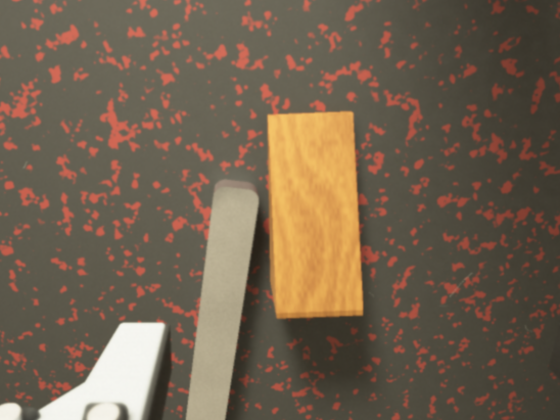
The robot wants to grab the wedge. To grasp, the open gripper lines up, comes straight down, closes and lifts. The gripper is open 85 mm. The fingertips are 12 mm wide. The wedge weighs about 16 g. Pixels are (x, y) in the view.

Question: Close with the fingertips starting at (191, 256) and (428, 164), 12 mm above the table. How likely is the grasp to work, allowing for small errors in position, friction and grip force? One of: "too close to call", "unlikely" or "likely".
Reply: too close to call
